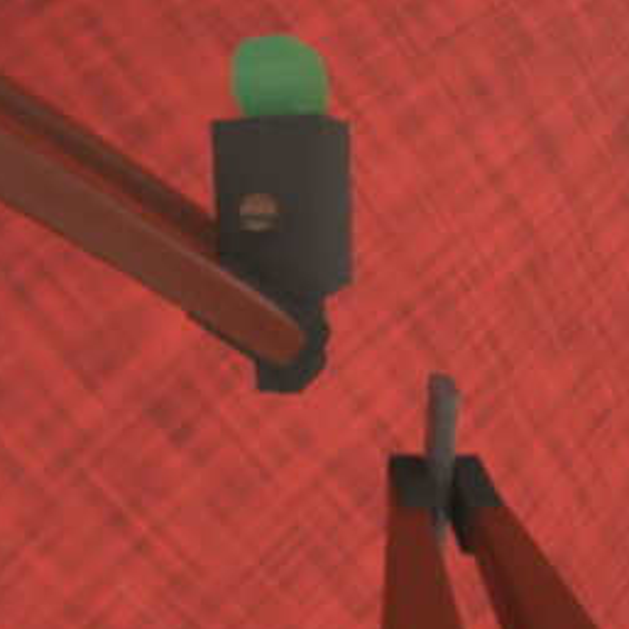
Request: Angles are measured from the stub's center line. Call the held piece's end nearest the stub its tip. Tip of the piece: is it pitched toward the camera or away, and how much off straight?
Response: Toward, 2°
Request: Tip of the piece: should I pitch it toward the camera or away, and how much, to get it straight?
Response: Away, 2°
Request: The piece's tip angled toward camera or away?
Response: toward
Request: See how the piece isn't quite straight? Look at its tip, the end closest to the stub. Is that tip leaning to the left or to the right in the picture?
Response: Right
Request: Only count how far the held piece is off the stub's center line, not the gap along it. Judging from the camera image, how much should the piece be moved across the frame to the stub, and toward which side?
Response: 30 mm toward the right
